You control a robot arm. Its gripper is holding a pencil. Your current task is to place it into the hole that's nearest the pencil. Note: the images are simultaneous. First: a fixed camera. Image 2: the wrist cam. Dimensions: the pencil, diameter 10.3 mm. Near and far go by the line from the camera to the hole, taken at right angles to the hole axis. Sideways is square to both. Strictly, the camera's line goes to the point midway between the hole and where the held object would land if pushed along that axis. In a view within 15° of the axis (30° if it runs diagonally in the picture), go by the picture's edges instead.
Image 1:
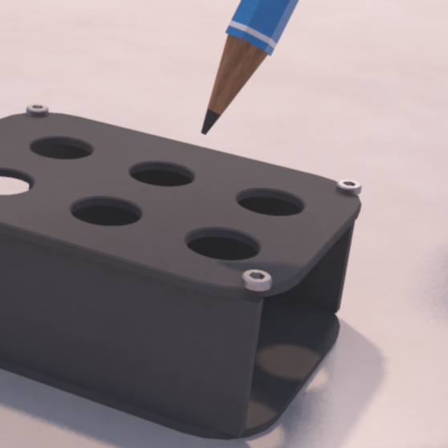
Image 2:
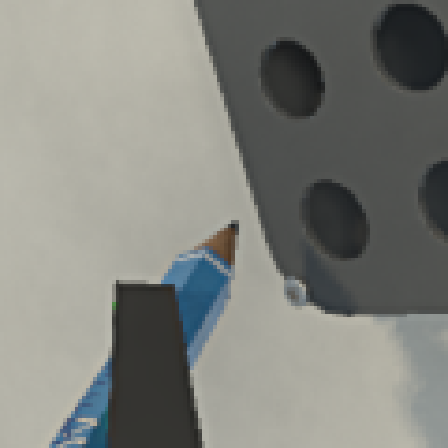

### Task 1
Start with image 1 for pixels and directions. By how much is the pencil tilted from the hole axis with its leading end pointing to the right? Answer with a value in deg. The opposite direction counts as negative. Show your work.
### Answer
Leading end at (203, 134)
20 mm back along its center line: (249, 41)
If it were straight, that would be at (213, 34)
The difference has a component of 36.1 px to the right
At about 5.23 px/mm, that's 36.1 / 5.23 = 6.9 mm
Its rear end leans asin(6.9 / 20) = 20° that way, so its leading end points to the left
Answer: -20
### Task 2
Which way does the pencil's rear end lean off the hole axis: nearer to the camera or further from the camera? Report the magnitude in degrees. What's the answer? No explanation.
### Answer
further, 19 degrees
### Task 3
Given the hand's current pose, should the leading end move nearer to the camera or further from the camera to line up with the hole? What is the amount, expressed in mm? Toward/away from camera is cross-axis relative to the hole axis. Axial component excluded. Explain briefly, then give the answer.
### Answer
Image 1: leading end at (203, 134), hole at (223, 243)
Image 2: leading end at (236, 223), hole at (332, 221)
Let g be the gap along the axis, d the offset away from image 1's camera, and s the offset to the right in image 1
s ≈ -6.4 mm
In image 1 it looks 20.8 mm out along the axis: 0.91 g + 0.41 d + 0.01 s = 20.8
In image 2 it looks 14.9 mm out along the axis: 0.68 g - 0.73 d - 0.1 s = 14.9
Solving: g = 22.3 mm, d = 1.3 mm
Answer: nearer, 1.3 mm
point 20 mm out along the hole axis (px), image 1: (234, 150)
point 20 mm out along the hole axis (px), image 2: (261, 254)
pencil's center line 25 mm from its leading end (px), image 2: (193, 293)
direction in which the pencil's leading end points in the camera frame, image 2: [0.36, -0.27, 0.89]
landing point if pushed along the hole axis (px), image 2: (317, 188)
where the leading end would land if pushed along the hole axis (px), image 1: (191, 237)
